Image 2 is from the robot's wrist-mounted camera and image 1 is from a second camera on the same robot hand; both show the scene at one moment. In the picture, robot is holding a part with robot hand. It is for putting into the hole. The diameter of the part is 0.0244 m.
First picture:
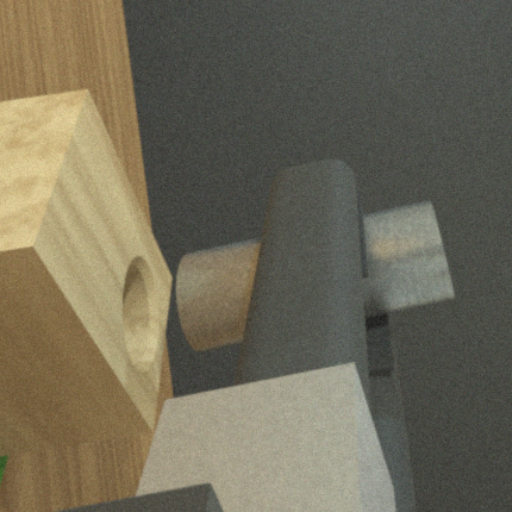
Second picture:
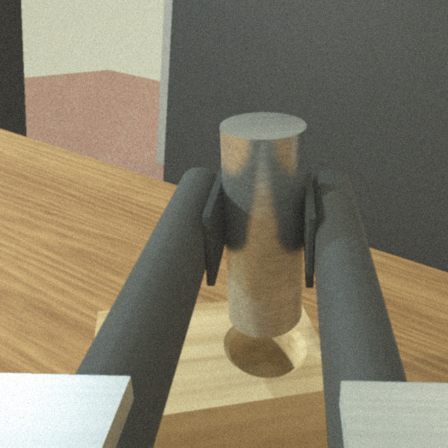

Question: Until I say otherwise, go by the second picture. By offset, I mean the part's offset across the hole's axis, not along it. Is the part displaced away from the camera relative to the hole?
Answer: No
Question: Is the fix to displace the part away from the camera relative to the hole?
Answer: Yes
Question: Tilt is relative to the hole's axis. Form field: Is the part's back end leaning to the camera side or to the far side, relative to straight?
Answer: The back end leans 4° to the camera side.
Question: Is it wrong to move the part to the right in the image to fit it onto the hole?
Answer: No
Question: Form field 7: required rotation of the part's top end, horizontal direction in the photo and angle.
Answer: Right, 7°
